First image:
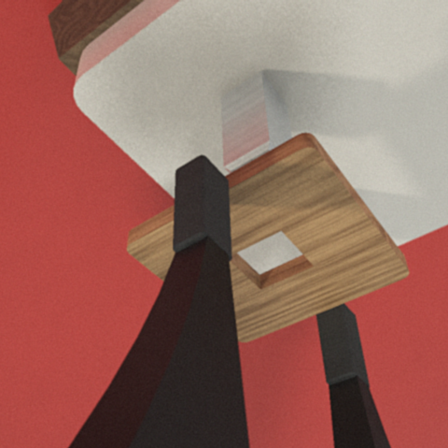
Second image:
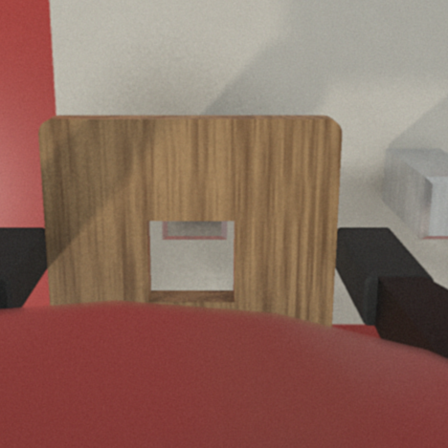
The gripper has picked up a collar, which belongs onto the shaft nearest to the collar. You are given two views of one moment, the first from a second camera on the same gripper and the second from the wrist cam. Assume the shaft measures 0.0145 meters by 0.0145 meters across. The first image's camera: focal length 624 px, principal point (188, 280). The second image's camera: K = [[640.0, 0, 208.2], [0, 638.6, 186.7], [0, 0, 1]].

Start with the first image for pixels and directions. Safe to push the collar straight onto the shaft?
Yes. It's lined up and straight, so guide it straight on.
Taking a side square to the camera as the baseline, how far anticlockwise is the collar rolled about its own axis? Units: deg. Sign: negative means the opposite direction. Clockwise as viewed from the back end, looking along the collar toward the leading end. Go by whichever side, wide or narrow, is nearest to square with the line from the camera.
28
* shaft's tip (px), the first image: (261, 174)
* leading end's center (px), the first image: (269, 246)
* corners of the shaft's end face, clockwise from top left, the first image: (230, 170), (268, 149), (291, 177), (254, 197)
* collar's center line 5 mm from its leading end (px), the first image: (270, 261)
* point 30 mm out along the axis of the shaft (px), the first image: (269, 257)
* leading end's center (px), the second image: (192, 252)
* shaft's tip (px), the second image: (194, 210)
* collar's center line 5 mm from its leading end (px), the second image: (191, 262)
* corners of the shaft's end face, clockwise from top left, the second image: (166, 184), (221, 184), (221, 236), (167, 236)
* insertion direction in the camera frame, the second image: [0.00, -0.25, 0.97]
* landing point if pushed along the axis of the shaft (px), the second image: (194, 210)
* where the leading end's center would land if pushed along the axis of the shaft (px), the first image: (261, 174)
